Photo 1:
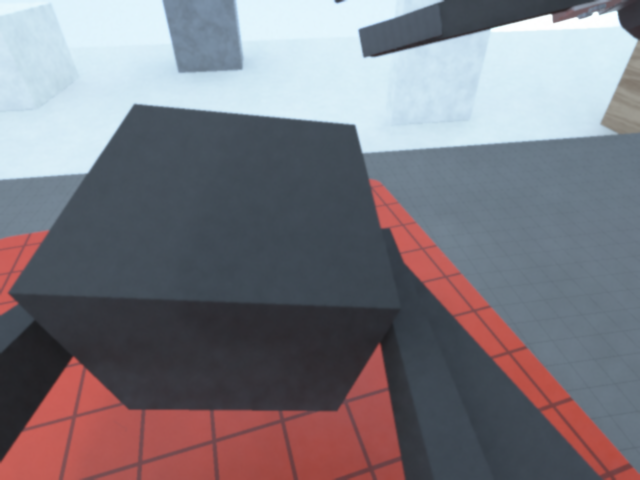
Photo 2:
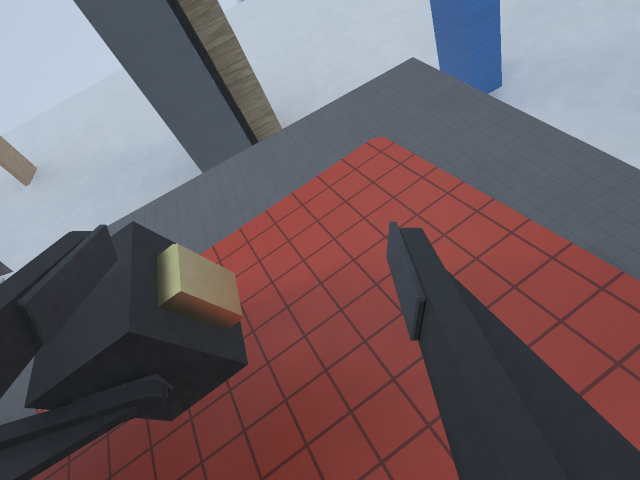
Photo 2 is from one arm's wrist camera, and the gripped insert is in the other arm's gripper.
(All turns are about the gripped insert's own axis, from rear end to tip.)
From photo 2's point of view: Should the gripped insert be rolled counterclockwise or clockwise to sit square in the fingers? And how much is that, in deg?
7° clockwise
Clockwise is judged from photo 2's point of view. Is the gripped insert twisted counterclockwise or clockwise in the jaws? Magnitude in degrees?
7° counterclockwise
